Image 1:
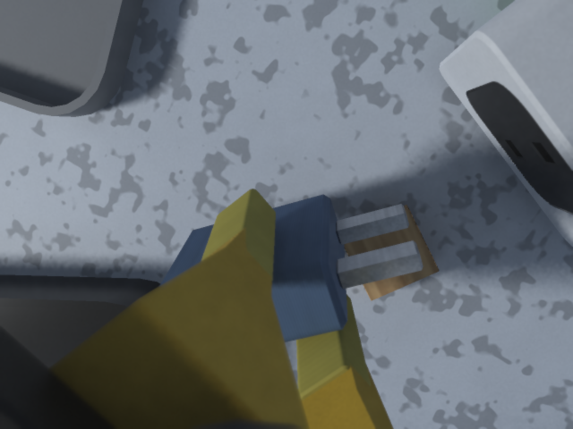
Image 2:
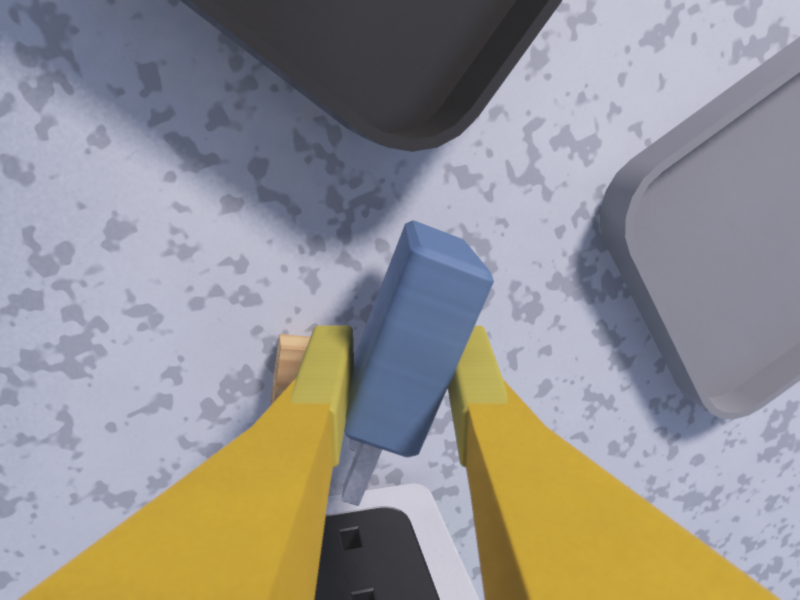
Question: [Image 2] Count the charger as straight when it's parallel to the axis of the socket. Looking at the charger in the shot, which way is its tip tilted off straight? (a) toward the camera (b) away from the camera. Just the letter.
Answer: a
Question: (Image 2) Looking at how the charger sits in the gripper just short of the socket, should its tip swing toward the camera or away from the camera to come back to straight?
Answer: Its tip should swing 3° away from the camera.
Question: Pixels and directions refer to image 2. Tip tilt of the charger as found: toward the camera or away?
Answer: As found, the tip is tilted 3° toward the camera.
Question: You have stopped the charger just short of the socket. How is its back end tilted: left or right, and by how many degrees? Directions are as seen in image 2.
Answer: Right, 21°
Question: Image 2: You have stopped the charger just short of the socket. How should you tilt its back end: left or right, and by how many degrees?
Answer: Left, 21°
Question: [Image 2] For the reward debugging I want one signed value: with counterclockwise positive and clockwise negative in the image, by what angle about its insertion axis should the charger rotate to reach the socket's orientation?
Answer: 14°
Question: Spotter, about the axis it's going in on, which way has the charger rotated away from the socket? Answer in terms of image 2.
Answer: Clockwise
